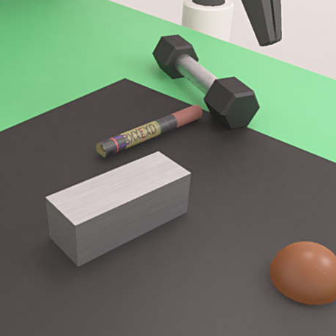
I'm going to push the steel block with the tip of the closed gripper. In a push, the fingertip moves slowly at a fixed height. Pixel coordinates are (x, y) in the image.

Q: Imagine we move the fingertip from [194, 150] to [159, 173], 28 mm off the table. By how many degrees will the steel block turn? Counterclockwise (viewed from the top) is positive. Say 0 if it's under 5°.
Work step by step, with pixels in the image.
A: In the image, it goes mostly left.
The center of mass is at [121, 205]. Projected to the push's height, it's at [121, 198].
The push's line passes through the center of mass.
Pushing left, through the center of mass, slides it with almost no turn.
Answer: 0
